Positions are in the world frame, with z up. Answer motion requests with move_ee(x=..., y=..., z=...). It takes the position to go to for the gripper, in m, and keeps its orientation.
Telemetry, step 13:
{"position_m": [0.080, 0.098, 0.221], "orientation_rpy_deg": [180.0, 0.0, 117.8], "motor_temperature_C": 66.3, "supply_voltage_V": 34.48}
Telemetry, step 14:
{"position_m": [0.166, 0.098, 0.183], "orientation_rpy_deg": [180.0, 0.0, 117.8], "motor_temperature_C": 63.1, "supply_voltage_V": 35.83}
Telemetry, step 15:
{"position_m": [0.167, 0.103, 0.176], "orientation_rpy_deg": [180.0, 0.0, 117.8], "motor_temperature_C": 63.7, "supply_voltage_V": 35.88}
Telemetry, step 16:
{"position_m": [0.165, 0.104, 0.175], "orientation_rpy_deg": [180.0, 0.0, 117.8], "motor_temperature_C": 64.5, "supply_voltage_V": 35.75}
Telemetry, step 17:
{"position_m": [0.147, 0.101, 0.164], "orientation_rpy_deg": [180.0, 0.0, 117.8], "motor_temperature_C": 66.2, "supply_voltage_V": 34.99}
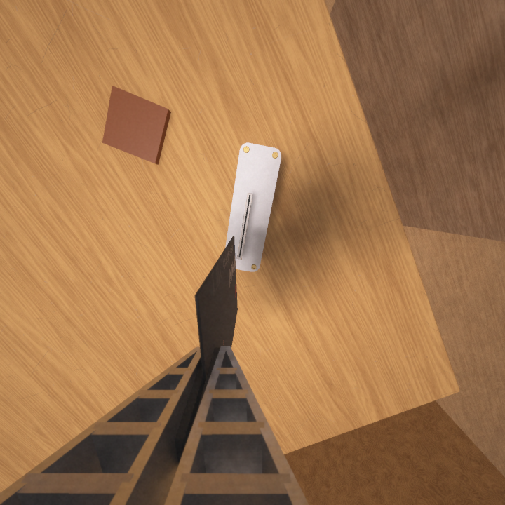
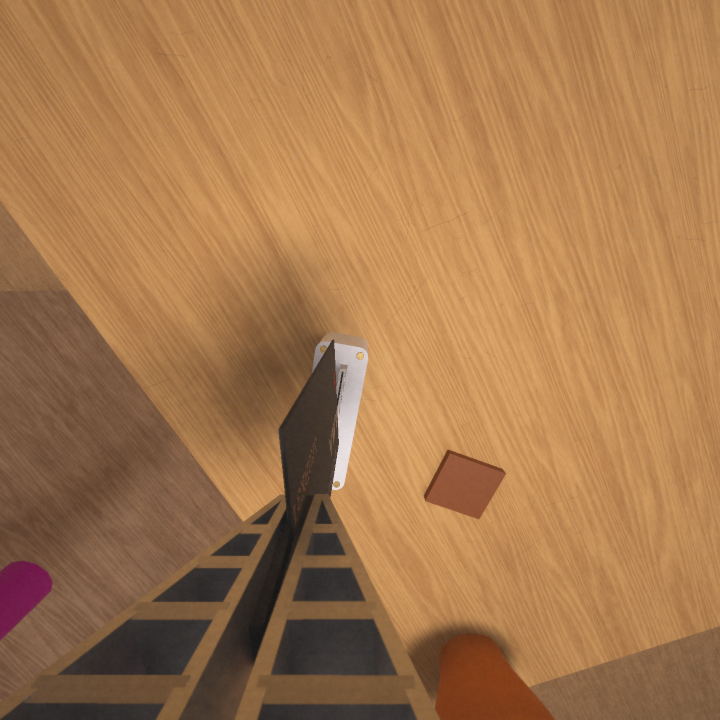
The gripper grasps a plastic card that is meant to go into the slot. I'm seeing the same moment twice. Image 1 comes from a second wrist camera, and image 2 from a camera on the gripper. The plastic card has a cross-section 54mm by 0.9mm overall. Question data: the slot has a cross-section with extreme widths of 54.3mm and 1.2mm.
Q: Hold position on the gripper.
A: move_ee(x=0.147, y=0.101, z=0.164)
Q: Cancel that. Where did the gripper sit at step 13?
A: [0.080, 0.098, 0.221]
